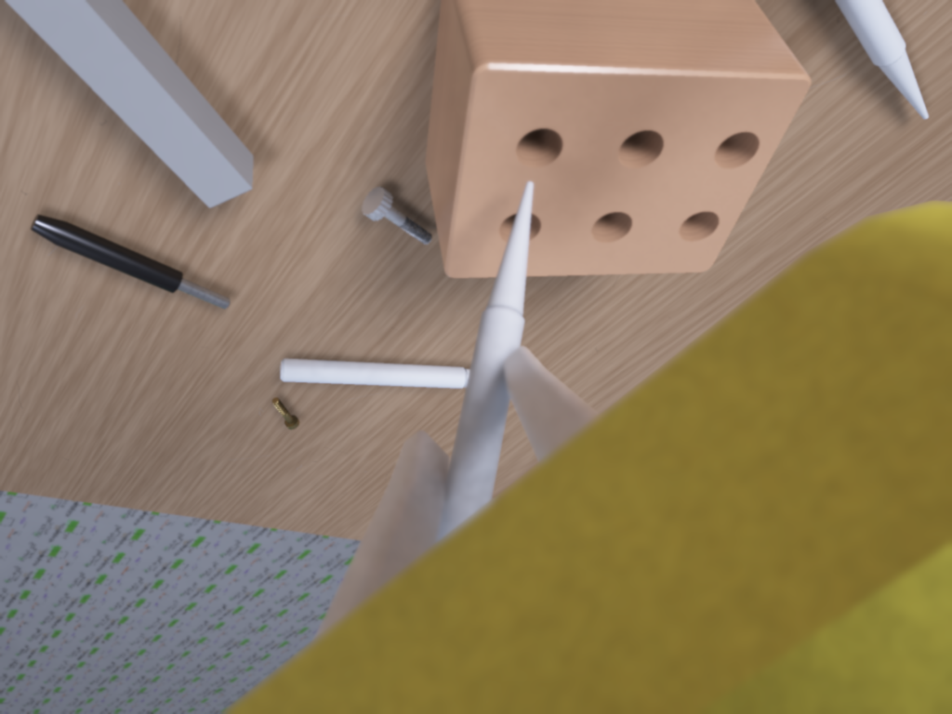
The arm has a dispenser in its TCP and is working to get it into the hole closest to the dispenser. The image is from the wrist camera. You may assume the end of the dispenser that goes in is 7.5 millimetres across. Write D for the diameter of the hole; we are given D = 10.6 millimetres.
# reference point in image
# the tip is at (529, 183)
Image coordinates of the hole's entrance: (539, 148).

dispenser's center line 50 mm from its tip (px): (487, 395)
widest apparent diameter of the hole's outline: 48 px
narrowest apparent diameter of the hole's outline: 37 px
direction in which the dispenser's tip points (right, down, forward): [0.19, -0.90, 0.40]
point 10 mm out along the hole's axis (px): (549, 178)
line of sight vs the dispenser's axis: 53 degrees
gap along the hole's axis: 7.8 mm
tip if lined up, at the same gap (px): (546, 171)
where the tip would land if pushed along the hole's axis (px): (523, 160)
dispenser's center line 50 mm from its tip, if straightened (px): (585, 370)

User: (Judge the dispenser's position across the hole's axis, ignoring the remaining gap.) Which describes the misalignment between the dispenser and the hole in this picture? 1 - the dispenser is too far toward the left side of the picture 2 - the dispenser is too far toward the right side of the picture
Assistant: 1

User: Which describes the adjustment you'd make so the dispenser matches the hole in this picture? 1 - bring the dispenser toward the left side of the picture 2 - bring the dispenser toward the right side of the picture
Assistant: 2

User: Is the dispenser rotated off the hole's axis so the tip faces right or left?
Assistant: right

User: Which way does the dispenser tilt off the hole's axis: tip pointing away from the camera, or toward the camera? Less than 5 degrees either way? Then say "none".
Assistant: toward

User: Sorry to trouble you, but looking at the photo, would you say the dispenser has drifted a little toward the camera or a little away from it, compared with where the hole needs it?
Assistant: away

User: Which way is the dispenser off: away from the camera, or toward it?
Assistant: away
